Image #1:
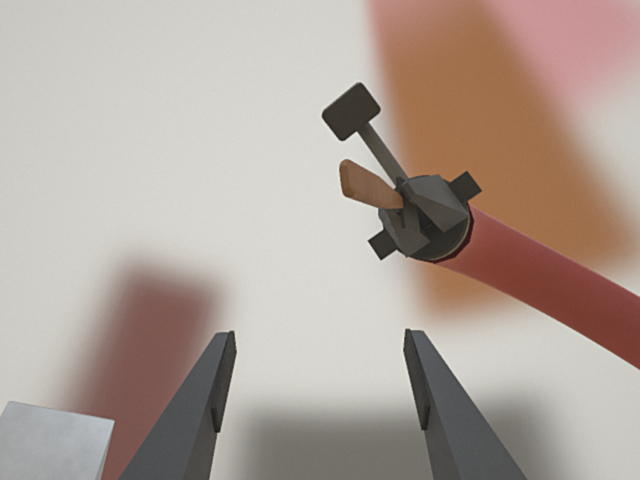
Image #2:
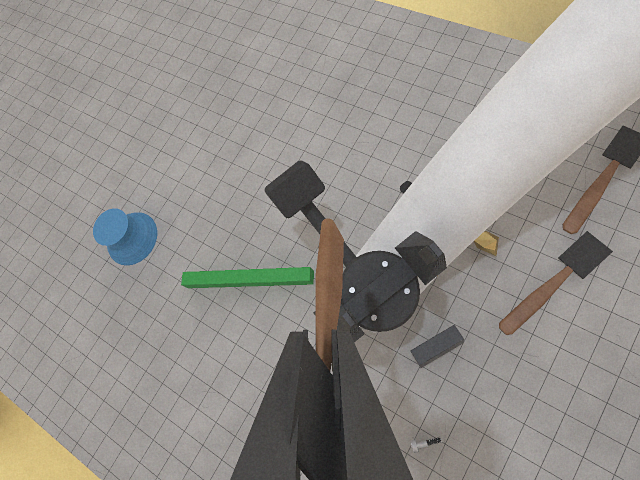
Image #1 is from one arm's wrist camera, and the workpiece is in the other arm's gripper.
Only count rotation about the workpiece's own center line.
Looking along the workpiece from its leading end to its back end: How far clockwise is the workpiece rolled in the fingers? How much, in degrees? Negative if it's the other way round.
27
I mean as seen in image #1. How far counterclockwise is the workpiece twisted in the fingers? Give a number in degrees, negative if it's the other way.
-27
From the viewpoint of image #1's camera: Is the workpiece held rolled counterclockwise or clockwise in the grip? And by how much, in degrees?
27 deg clockwise
